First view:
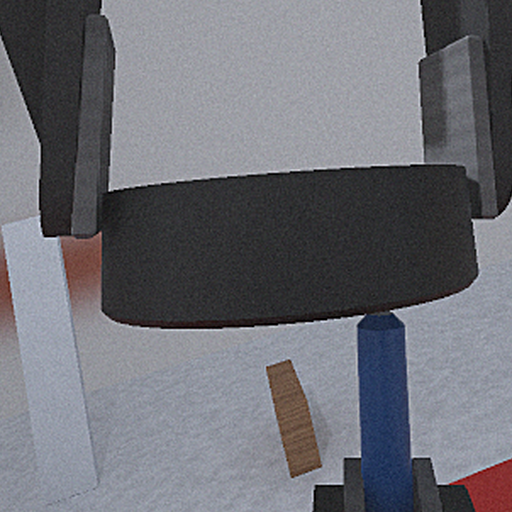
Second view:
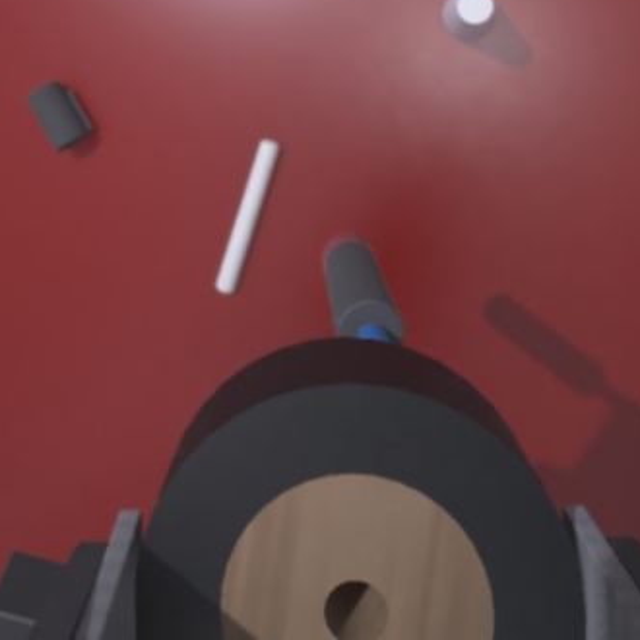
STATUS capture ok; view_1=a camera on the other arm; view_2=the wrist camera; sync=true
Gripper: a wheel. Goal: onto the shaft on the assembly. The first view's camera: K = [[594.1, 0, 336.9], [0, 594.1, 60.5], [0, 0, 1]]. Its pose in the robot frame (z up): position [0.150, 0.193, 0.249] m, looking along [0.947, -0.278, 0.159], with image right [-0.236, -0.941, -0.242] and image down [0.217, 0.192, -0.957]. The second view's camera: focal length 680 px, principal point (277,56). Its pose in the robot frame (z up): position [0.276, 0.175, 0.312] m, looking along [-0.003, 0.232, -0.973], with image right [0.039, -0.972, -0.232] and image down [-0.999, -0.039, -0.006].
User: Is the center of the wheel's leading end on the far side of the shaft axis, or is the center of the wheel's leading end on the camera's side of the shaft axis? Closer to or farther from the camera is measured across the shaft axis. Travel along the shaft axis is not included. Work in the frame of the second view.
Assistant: camera's side

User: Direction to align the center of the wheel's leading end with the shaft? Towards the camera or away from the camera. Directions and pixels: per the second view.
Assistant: away
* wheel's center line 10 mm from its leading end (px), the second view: (354,592)
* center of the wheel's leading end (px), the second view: (349,525)
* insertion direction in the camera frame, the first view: [0.03, 0.98, -0.22]
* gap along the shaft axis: 2.8 mm

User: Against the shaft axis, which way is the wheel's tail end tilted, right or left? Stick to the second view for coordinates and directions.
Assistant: left

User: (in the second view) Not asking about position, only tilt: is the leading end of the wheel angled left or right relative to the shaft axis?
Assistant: right

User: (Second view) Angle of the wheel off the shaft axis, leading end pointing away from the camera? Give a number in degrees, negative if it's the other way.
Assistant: 2

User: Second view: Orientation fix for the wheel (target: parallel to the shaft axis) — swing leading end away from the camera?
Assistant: no
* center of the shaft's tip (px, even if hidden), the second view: (429,527)
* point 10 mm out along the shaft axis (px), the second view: (450,596)
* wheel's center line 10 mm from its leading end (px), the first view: (290,203)
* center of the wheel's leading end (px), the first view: (295,291)
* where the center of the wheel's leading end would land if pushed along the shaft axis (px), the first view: (295,316)
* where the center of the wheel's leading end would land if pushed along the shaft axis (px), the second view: (346,508)
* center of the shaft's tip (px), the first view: (380,313)
